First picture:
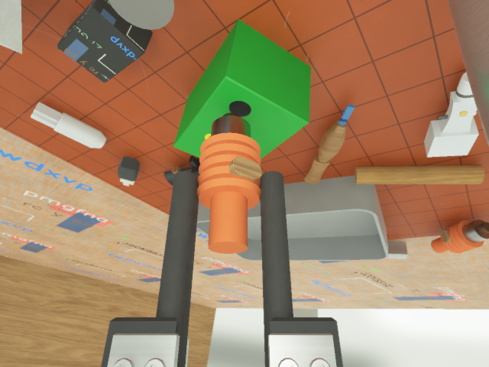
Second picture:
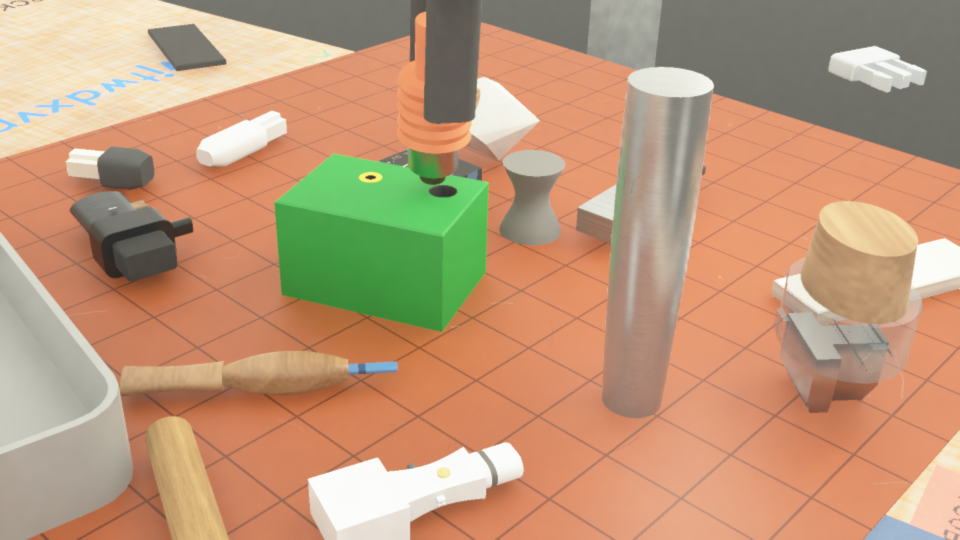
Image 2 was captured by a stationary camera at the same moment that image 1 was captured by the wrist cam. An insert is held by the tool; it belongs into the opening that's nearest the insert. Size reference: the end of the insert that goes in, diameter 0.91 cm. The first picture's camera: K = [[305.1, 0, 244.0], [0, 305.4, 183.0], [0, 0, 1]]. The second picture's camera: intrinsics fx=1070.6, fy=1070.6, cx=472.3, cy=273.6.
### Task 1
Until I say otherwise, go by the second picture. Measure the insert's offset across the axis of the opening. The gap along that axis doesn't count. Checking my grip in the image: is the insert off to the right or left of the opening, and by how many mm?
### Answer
Left, 3.6 mm

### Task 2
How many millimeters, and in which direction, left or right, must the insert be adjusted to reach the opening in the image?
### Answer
3.6 mm, right

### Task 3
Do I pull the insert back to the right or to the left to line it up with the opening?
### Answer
right

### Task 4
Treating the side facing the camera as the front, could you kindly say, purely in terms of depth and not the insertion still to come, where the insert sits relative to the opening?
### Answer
Behind it

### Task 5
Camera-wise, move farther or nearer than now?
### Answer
Nearer

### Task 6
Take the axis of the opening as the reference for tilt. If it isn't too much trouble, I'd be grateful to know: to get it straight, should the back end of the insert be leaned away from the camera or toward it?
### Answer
Away
